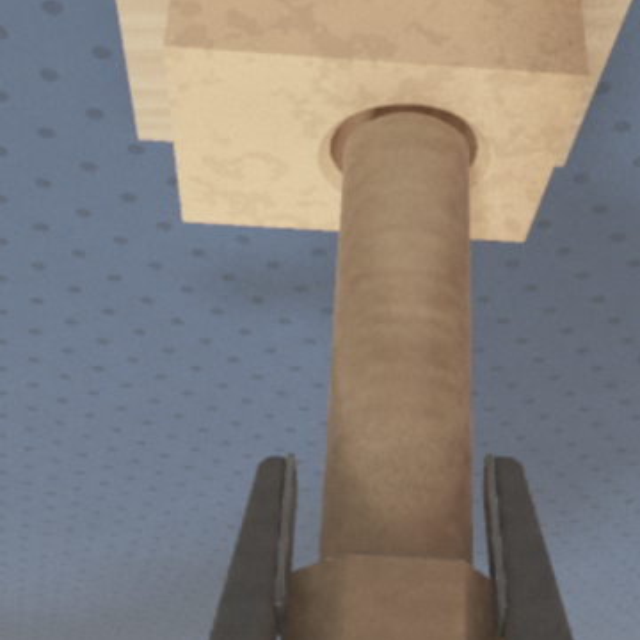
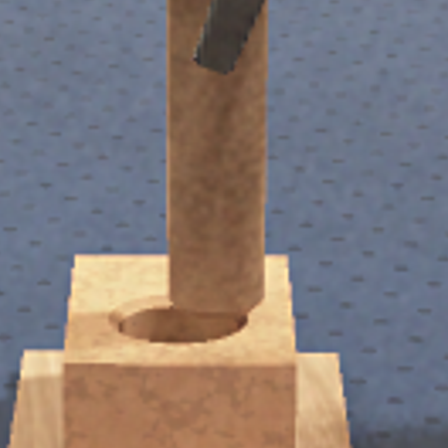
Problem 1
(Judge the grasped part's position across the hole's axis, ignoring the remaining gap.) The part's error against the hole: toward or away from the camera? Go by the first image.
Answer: Toward
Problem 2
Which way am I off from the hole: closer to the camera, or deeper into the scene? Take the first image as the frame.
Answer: Closer to the camera.
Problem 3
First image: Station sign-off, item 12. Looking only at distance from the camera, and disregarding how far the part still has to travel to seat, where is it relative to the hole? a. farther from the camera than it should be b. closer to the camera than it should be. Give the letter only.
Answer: b
